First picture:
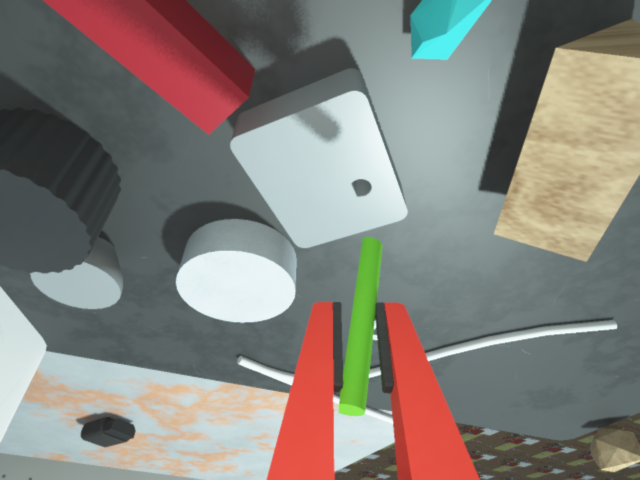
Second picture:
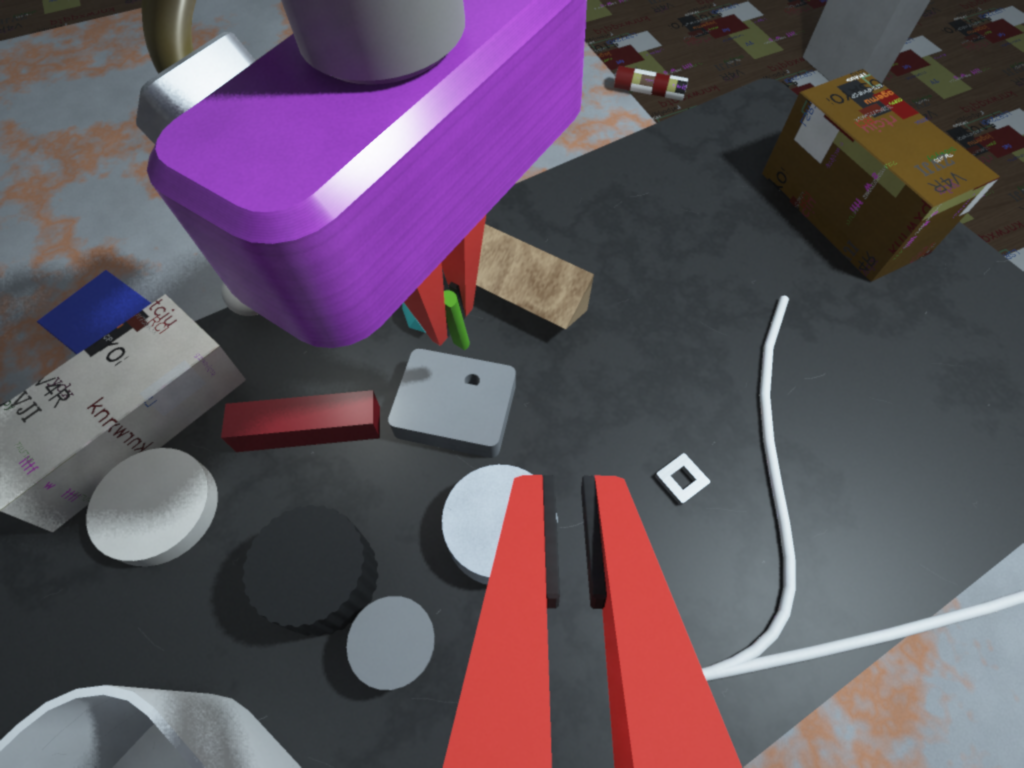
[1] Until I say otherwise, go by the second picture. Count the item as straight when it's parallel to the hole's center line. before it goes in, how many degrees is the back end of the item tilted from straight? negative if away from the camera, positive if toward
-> +11°
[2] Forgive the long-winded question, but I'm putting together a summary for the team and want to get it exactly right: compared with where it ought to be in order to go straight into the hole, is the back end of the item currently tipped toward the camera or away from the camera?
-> Toward
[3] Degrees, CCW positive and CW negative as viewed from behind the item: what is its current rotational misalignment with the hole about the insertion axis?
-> -22°
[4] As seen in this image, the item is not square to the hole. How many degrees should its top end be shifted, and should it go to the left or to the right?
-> 4 degrees, to the right
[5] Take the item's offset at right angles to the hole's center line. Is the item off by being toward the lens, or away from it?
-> Away from the lens, 2.7 mm.
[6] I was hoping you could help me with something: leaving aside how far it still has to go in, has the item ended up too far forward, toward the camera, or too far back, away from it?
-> back
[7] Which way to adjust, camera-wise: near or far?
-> Near.
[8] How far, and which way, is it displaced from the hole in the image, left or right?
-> 2.9 mm left
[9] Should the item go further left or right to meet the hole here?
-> right
